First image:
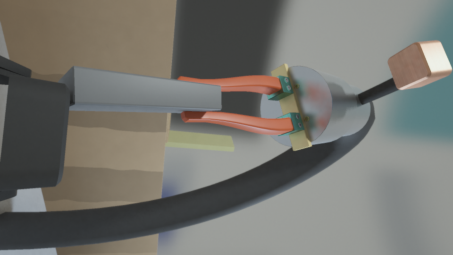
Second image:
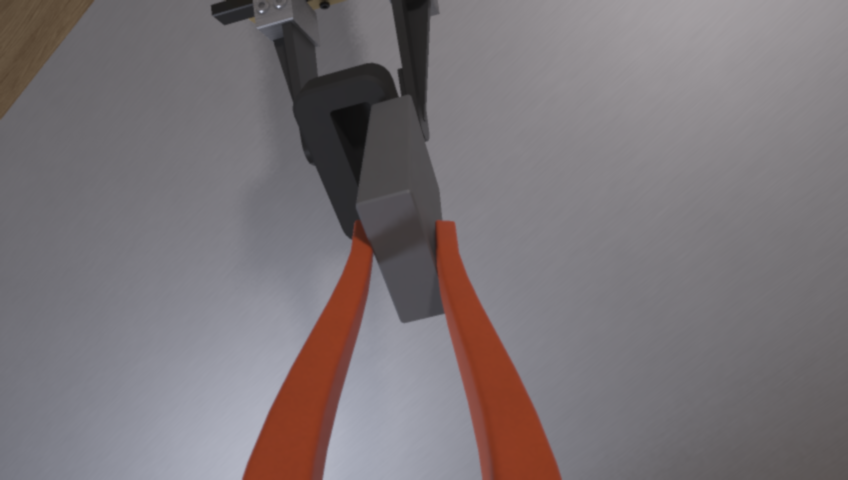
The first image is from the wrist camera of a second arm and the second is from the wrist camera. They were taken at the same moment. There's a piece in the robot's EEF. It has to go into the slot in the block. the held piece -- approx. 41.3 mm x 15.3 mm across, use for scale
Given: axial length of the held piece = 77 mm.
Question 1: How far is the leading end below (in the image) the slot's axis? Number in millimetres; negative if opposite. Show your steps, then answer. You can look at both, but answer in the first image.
Leading end at (64, 90), slot at (56, 126)
Gap along the axis ≈ 1.8 mm
Pushed straight in, it lands at (59, 90)
Its miss has a component of 36.1 px up in the image
Scale that way ≈ 2.25 px/mm
Offset = 36.1 / 2.25 = 16.0 mm
So: -16.0
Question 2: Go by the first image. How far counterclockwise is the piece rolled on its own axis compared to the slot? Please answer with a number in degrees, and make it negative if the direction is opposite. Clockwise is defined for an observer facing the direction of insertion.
-1
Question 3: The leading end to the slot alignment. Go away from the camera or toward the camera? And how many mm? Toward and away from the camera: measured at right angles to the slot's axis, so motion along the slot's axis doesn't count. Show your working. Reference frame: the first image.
The first image: leading end at (64, 90), slot at (56, 126)
The second image: leading end at (406, 149), slot at (367, 156)
Let g be the gap along the axis, d the offset away from the first image's camera, and s the offset downward in the first image
s ≈ -16.1 mm
In the first image it looks 1.8 mm out along the axis: 0.99 g - 0.11 d - 0.01 s = 1.8
In the second image it looks -7.4 mm out along the axis: 0.46 g + 0.68 d + 0.58 s = -7.4
Solving: g = 1.8 mm, d = 1.6 mm
So: 1.6 mm toward
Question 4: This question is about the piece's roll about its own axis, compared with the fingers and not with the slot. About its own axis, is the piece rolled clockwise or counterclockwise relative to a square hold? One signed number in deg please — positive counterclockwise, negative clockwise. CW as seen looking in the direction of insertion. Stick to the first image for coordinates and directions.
17
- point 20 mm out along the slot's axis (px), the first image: (105, 129)
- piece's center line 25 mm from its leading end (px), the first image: (121, 95)
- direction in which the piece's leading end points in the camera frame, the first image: [-0.73, 0.02, -0.68]
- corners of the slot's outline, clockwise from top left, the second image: (328, 111), (368, 100), (403, 198), (365, 206)
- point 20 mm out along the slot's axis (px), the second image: (359, 180)
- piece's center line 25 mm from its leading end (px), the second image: (406, 178)
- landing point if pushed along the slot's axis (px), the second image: (407, 147)
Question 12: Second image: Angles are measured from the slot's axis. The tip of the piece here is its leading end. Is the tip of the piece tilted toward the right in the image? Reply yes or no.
no
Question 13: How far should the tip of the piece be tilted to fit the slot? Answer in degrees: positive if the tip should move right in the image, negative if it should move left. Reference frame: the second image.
+5°
